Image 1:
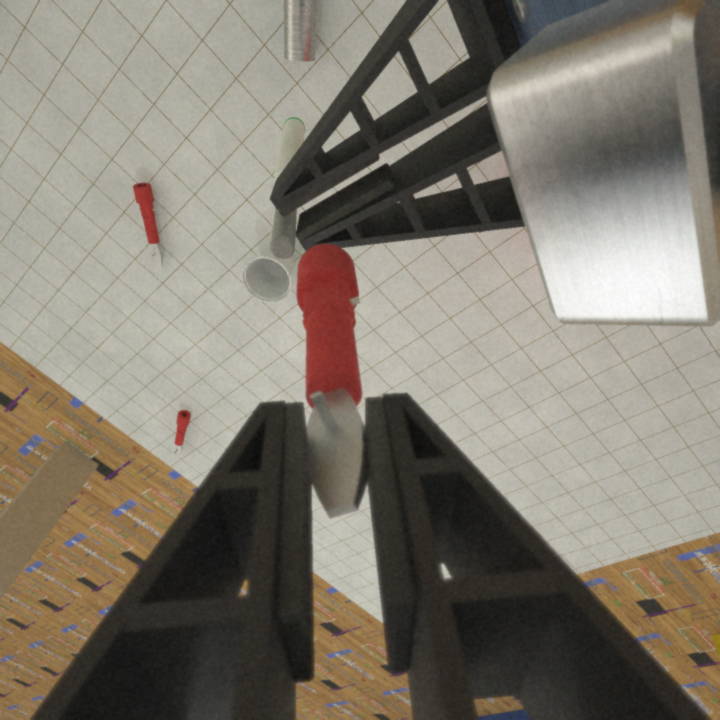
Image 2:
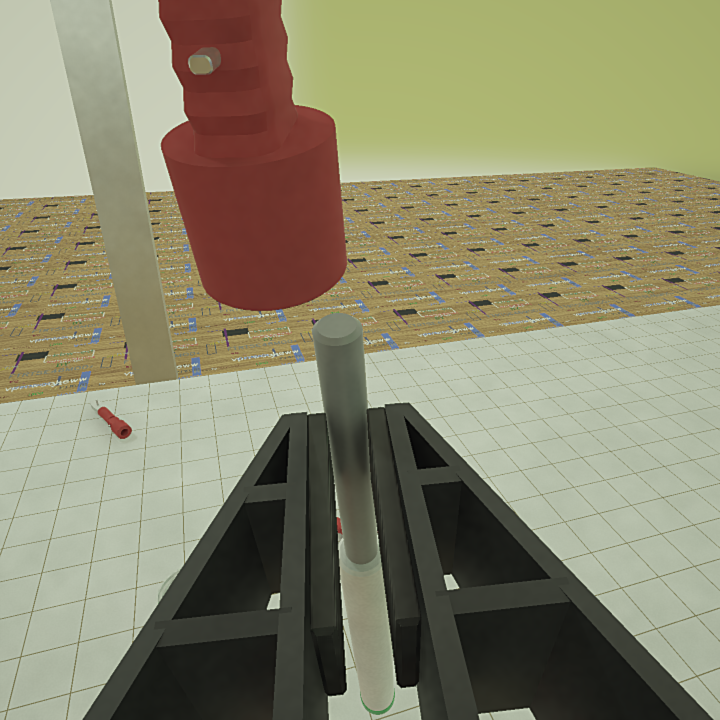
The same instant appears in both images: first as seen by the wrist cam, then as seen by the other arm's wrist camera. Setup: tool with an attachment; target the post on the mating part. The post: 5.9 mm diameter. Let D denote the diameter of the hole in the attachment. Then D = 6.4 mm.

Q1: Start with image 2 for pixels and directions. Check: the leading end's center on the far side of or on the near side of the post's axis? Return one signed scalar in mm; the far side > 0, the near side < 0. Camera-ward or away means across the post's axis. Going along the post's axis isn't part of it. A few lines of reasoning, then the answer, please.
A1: Image 2: leading end at [275, 269], post at [336, 325]
Image 1: leading end at [326, 270], post at [282, 248]
Let g be the gap along the axis, d the offset away from image 2's camera, and s the offset to the right in image 2
s ≈ -5.2 mm
In image 2 it looks 5.3 mm out along the axis: 0.79 g + 0.62 d + 0.03 s = 5.3
In image 1 it looks 9.8 mm across the axis (right is positive): -0.72 d - 0.69 s = 9.8
Solving: g = 13.7 mm, d = -8.6 mm
=> -8.6
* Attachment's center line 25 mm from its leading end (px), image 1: [330, 331]
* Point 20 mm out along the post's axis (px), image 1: [278, 287]
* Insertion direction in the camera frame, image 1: [-0.08, -0.57, 0.82]
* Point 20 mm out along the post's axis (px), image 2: [317, 152]
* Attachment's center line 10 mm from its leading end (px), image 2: [253, 154]
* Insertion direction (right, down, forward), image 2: [0.06, 0.74, 0.67]
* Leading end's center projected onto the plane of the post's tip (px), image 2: [296, 382]
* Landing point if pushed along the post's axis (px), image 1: [324, 245]
